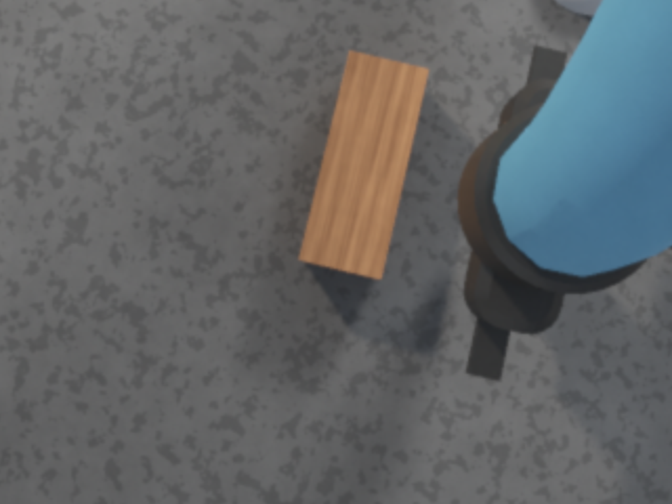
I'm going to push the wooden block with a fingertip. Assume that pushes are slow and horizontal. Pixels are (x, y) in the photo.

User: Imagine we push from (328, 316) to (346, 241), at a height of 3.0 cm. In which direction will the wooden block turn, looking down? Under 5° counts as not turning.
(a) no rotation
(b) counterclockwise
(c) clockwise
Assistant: a

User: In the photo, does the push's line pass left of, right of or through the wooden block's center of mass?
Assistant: Through it

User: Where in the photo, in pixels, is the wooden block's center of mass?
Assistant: (363, 167)
